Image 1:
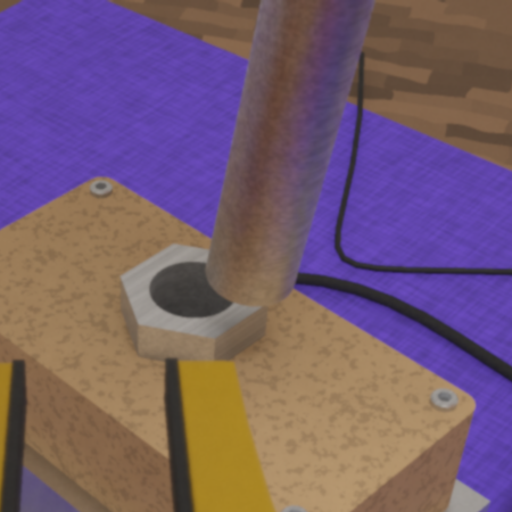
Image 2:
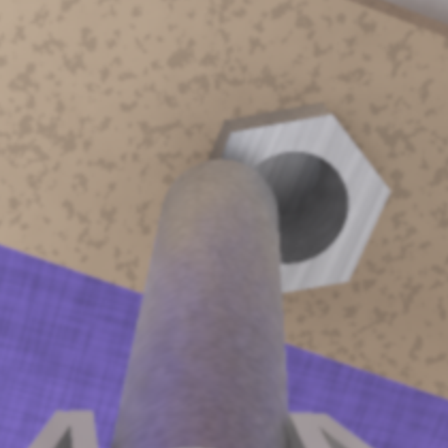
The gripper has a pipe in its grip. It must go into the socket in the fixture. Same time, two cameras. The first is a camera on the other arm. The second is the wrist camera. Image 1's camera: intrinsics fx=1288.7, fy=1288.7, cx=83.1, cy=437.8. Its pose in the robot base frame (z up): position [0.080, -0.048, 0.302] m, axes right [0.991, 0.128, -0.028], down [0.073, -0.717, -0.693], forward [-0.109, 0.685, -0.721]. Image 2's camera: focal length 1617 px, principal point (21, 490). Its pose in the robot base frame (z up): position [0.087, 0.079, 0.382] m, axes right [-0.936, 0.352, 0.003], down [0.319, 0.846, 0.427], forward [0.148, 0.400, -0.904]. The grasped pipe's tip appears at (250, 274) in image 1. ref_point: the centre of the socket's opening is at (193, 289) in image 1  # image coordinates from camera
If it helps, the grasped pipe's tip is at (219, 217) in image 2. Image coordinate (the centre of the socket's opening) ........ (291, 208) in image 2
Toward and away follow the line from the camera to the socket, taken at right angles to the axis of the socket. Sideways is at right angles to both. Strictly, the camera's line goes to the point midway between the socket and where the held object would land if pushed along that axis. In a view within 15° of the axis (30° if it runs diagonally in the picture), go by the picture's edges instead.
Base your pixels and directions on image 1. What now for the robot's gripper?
Tilt the pipe's tail end 7° to the left and 4° away from the viewer, pivoting on its leading end. Move the pipe 11.2 mm to the left and 5.6 mm away from the viewer. Then guide it straight in.
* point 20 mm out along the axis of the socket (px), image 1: (196, 209)
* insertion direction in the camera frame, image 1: [0.03, 0.69, 0.72]
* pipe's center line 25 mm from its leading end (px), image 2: (215, 262)
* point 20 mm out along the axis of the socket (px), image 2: (311, 245)
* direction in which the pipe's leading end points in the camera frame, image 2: [0.13, -0.40, 0.91]
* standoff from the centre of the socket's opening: 9.0 mm
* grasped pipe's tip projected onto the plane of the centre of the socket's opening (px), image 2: (212, 201)
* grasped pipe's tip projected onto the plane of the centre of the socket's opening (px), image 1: (247, 309)
